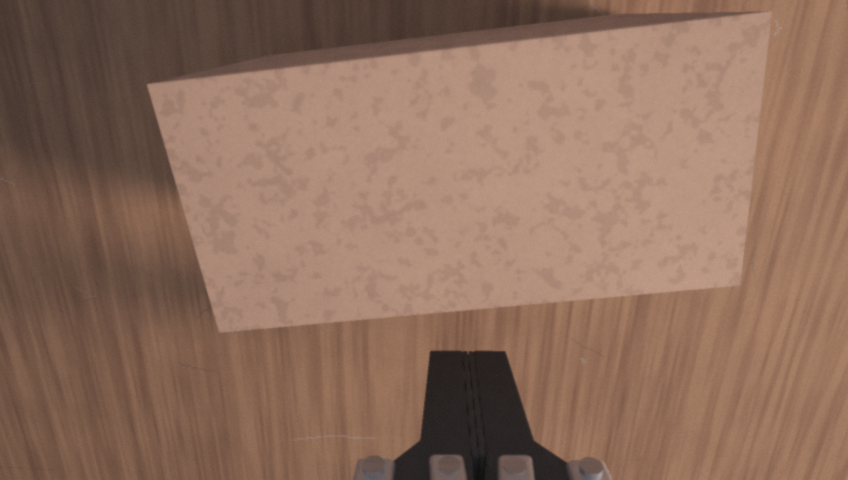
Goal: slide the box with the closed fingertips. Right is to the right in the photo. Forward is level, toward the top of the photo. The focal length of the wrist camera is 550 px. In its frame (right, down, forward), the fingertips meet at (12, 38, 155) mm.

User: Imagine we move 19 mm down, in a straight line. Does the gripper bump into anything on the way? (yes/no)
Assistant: no

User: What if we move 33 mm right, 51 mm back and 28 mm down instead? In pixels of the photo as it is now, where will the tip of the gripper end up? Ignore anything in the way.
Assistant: (549, 445)

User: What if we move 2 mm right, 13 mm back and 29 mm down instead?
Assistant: (466, 357)
